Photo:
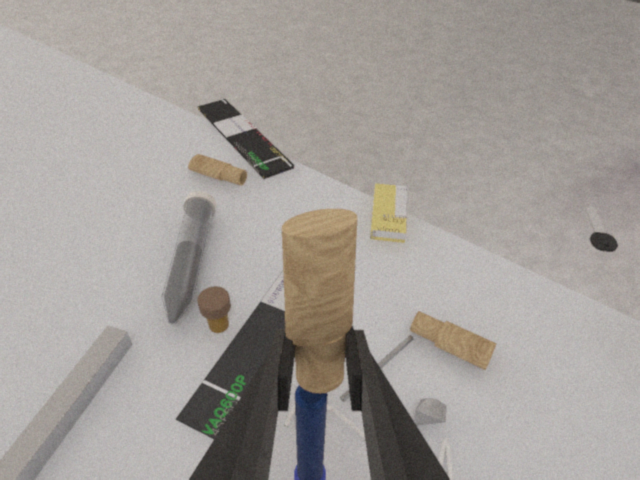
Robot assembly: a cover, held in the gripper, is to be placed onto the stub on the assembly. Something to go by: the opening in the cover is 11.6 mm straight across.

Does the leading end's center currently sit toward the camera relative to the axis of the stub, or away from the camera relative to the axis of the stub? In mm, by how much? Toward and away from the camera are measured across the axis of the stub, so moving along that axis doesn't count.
0 mm
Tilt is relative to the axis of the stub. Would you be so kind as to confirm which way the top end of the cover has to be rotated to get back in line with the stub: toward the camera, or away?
Toward
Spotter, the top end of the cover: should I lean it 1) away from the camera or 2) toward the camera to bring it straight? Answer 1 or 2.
2
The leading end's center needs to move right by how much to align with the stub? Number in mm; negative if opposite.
-3
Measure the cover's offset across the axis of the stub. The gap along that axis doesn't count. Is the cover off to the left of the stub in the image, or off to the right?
It's off to the right.
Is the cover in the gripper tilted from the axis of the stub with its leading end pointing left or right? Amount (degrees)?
right, 1.2°
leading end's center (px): (319, 375)
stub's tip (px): (311, 392)
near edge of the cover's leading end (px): (319, 393)
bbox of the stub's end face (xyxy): [299, 381, 323, 403]
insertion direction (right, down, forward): [-0.03, 0.72, 0.69]
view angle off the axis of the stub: 28.4°
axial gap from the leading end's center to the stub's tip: 11 mm
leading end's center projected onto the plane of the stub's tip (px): (319, 393)
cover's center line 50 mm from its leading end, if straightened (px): (324, 262)
